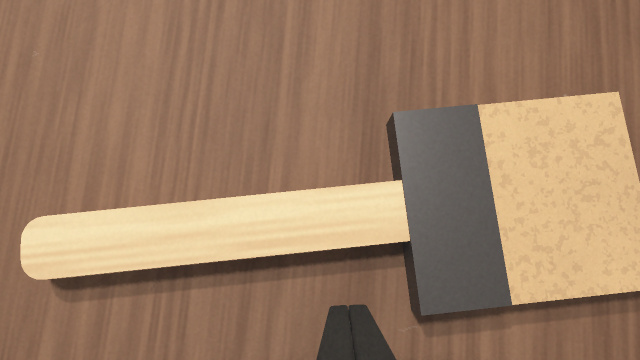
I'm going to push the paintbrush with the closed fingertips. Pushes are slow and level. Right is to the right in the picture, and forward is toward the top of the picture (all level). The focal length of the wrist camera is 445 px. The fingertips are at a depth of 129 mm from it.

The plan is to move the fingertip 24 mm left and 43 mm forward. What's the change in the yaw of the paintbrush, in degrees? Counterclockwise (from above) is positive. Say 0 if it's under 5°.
-19

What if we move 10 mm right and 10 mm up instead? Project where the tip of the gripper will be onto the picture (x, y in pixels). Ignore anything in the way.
(388, 314)

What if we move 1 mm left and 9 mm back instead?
(345, 341)

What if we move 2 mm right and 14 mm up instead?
(360, 316)
